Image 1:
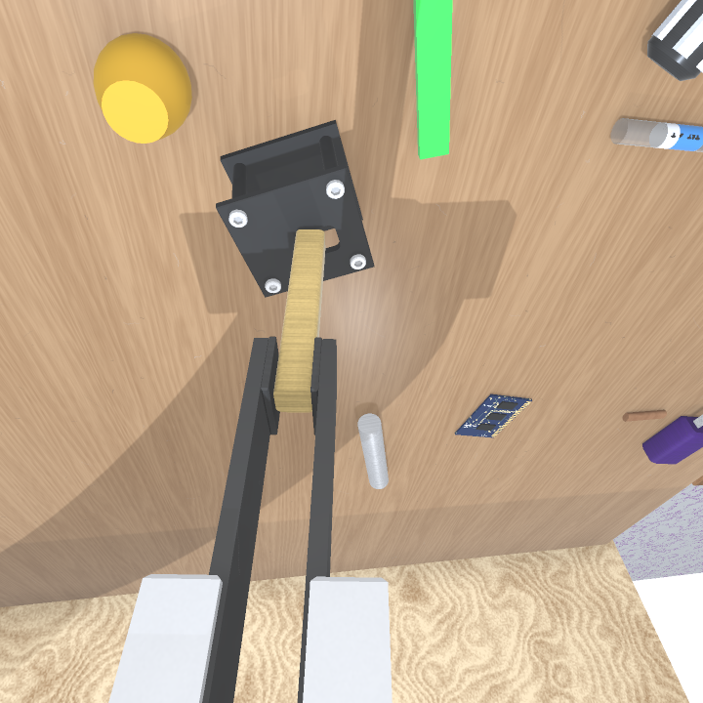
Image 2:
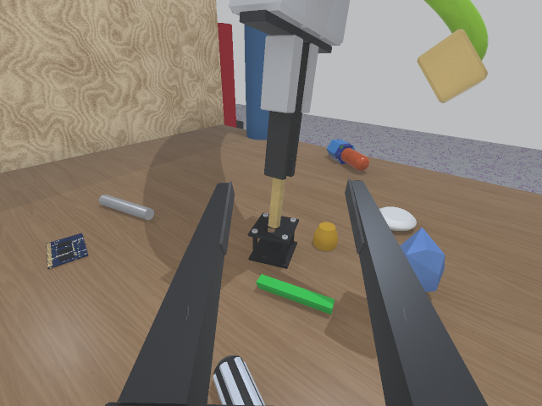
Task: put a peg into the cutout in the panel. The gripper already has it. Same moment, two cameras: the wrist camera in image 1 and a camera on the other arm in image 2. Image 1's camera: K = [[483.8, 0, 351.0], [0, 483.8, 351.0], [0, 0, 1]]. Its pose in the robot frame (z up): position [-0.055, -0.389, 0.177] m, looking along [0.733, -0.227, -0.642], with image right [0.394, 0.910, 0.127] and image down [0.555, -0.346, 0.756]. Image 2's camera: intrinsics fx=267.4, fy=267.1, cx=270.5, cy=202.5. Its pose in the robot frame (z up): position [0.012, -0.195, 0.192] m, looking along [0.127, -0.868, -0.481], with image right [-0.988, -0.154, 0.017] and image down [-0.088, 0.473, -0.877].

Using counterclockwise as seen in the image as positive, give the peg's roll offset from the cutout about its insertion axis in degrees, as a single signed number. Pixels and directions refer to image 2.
-15

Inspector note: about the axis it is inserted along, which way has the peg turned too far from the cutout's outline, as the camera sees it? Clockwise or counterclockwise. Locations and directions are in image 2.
clockwise

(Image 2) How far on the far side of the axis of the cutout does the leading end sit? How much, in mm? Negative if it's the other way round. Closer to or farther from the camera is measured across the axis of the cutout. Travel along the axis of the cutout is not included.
2.5

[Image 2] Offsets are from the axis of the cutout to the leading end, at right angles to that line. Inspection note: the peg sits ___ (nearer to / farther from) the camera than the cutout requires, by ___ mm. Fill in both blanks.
Farther from, 2.5 mm

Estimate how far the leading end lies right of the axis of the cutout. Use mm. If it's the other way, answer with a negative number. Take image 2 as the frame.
4.0

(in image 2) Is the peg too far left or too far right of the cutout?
right

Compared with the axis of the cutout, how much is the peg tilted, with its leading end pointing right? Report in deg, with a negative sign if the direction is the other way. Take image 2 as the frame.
-4

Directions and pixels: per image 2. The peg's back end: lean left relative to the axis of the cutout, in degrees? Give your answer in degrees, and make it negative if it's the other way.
-4

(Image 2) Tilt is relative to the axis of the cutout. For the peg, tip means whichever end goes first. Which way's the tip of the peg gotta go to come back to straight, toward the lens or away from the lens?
Away

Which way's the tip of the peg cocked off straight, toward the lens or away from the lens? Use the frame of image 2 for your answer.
Toward

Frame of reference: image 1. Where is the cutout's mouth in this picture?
[322, 241]

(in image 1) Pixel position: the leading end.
[311, 241]

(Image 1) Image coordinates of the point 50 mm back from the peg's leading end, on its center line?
[299, 349]

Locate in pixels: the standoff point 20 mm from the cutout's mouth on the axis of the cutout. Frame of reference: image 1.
[327, 277]

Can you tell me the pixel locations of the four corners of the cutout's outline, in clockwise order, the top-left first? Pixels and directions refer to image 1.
[302, 232], [333, 223], [342, 248], [312, 257]

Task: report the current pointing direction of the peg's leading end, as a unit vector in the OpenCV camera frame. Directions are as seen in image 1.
[0.01, -0.76, 0.65]

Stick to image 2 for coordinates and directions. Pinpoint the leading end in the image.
[273, 225]

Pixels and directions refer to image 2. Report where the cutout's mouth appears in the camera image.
[270, 228]

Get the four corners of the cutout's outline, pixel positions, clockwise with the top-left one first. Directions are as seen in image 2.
[266, 225], [276, 227], [273, 233], [263, 230]

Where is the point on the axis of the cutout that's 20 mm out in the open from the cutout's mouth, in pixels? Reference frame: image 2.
[270, 212]

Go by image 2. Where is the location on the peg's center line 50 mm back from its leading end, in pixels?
[278, 180]

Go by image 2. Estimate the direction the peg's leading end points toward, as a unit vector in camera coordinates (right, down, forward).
[-0.09, 0.92, 0.37]

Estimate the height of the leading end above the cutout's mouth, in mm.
2.5 mm

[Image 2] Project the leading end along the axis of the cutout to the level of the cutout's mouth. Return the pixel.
[273, 227]

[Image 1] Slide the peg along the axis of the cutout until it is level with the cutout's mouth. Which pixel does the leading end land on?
[310, 237]
